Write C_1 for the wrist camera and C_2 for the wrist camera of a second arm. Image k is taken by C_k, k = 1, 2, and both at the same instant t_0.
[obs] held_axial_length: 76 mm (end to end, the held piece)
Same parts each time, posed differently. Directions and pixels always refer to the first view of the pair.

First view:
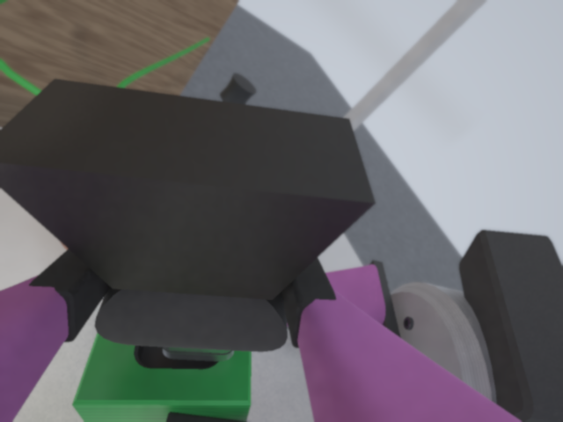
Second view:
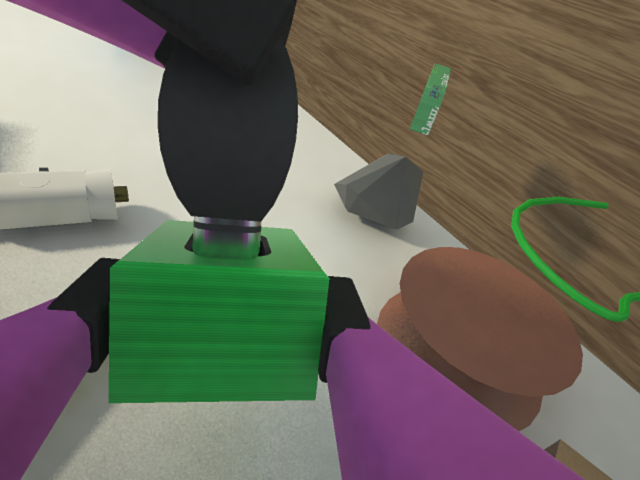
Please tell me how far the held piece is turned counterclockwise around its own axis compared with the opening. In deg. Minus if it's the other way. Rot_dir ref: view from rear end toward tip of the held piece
-2
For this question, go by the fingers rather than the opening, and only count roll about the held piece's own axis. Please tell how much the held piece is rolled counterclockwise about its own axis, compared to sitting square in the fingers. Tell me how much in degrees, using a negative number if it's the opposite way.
-2
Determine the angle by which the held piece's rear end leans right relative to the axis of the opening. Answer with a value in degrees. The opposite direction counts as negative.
0
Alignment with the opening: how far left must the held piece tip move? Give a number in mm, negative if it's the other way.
5.8

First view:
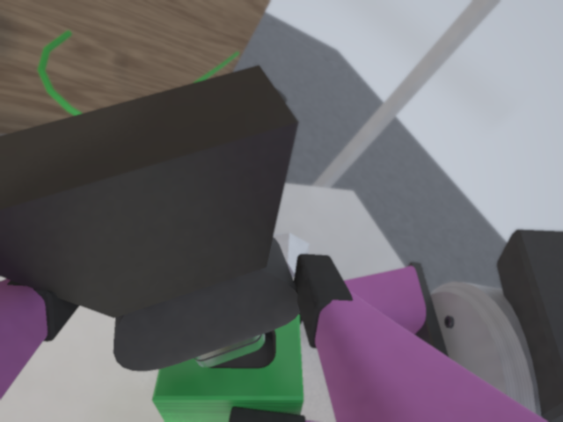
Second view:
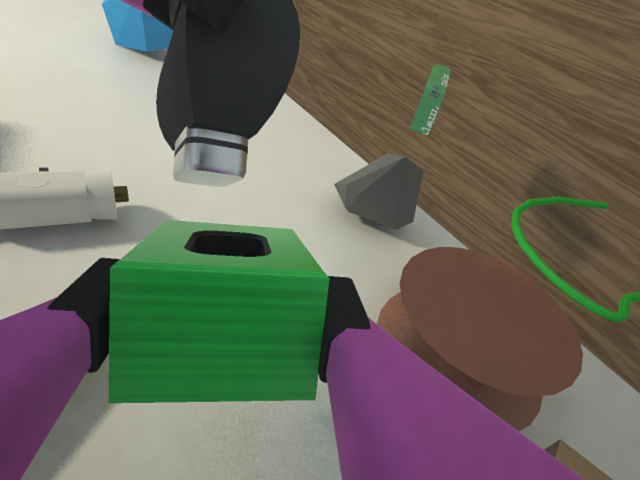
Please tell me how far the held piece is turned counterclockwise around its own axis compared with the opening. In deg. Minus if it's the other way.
15
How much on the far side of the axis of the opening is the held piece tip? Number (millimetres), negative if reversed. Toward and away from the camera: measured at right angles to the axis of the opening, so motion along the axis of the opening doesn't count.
-5.3
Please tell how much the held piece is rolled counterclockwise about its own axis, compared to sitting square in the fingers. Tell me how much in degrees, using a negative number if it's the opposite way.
13
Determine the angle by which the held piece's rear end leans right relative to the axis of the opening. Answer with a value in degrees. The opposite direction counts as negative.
-11
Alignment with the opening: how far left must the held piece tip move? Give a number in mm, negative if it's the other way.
-2.5

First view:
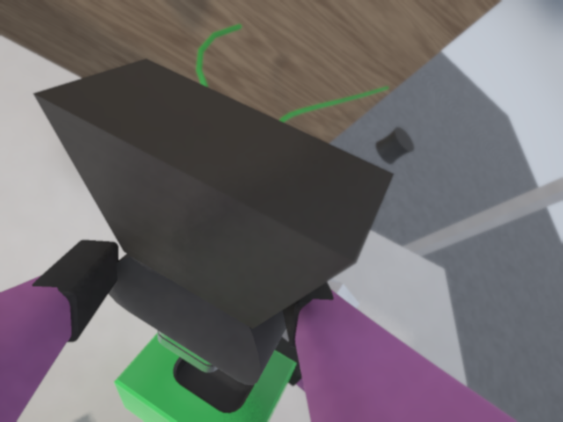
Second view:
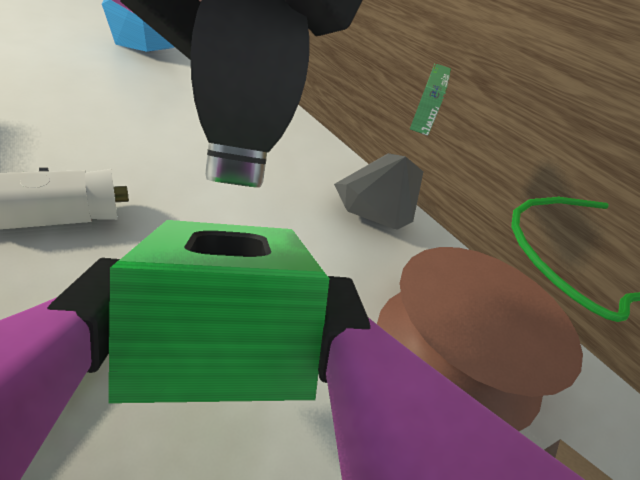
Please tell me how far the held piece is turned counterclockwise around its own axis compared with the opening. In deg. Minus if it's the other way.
2
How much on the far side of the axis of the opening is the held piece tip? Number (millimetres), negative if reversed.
4.7
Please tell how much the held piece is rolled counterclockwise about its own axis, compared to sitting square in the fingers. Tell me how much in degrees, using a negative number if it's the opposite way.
-29
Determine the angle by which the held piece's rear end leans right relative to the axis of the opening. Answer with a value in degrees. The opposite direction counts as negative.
5
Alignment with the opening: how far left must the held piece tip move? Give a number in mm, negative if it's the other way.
-6.7

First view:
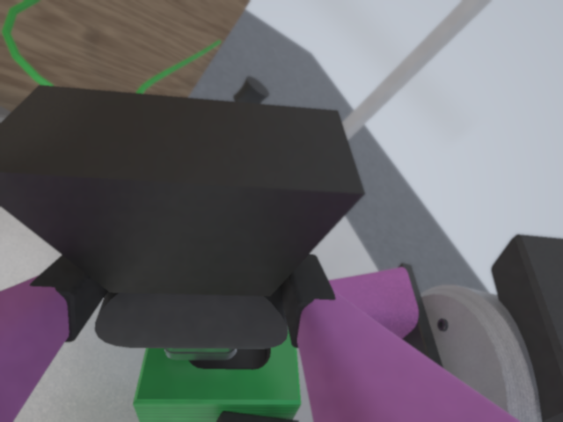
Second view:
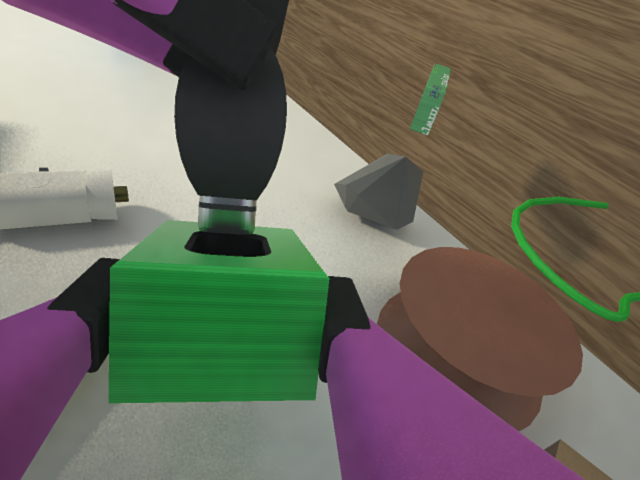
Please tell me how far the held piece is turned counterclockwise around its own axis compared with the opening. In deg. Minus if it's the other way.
0
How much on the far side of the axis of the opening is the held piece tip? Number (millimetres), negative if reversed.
-0.7
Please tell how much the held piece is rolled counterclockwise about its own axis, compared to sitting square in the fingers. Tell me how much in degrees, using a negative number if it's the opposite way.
0
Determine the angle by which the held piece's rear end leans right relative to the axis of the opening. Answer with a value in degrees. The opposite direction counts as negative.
-2
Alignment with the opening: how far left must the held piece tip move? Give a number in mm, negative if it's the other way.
-8.6
